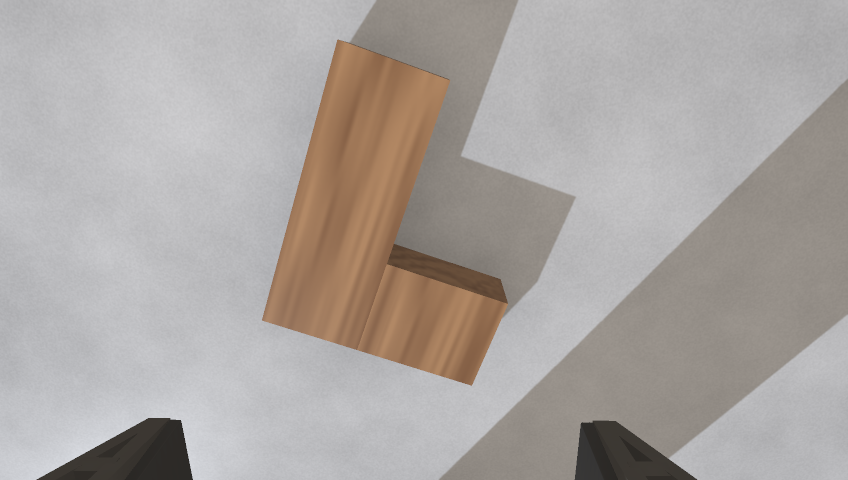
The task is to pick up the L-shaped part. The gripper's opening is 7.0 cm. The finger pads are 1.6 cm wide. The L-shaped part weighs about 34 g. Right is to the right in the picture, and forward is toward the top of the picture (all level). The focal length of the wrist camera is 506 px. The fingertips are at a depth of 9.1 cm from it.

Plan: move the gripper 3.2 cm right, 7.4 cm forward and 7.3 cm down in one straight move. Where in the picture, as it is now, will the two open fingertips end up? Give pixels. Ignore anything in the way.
[388, 39] and [650, 36]

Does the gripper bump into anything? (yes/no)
yes
